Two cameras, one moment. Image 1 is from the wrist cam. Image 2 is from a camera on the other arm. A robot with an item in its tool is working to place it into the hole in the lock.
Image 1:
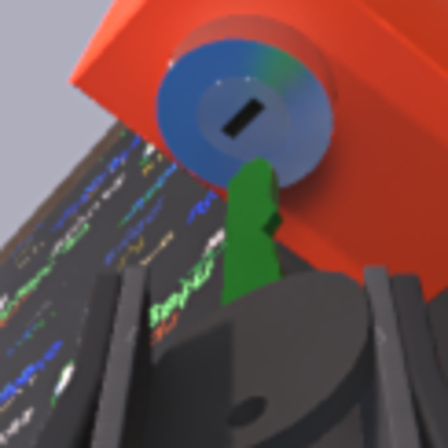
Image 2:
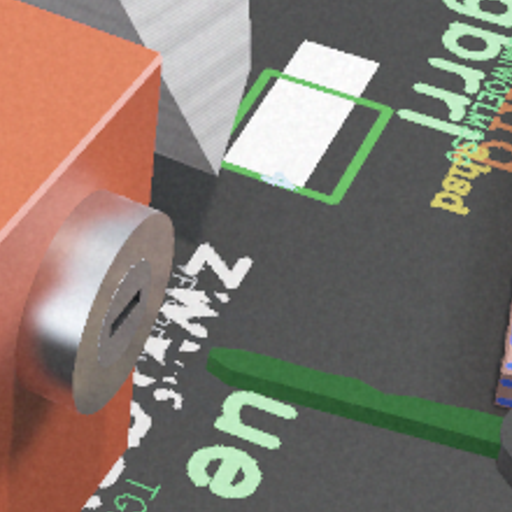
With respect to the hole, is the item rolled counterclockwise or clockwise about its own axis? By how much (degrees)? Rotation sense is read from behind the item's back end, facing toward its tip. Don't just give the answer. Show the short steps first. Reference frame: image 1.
Across its tip, its midline runs from x=248, y=169 to x=262, y=162
Matched to the hole, that would run from x=250, y=171 to x=261, y=160
So it's rolled about 20° clockwise
Answer: clockwise, 20 degrees
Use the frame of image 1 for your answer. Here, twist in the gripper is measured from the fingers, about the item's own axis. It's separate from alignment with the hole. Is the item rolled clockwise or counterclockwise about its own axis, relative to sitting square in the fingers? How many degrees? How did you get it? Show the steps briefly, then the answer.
Across its tip, its midline runs from x=248, y=169 to x=262, y=162
Square in the fingers, that would run from x=247, y=165 to x=263, y=165
So it's rolled about 30° counterclockwise
Answer: counterclockwise, 30 degrees
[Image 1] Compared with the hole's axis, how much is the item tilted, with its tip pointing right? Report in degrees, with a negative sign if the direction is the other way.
-6
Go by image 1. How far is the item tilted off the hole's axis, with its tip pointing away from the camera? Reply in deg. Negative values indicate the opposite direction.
+10
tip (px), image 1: x=255, y=165
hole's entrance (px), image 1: x=243, y=118
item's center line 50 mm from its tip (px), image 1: x=255, y=402
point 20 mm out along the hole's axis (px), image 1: x=217, y=203
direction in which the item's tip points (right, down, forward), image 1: [0.00, -0.32, 0.95]
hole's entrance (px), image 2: x=124, y=313
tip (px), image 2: x=208, y=358
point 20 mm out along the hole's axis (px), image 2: x=286, y=381
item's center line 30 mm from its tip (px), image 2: x=473, y=431
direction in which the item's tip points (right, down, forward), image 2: [-0.95, -0.23, 0.23]
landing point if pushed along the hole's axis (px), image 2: x=129, y=325
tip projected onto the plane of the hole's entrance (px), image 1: x=266, y=124
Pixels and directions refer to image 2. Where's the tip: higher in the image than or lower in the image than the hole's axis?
lower
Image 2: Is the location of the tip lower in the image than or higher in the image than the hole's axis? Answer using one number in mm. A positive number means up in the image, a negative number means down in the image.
-1.0
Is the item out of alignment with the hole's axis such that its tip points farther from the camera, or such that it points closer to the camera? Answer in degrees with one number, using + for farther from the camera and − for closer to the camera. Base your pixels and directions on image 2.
-9
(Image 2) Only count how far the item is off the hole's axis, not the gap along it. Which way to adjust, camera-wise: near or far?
Near.
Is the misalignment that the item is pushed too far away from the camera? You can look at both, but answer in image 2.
Yes
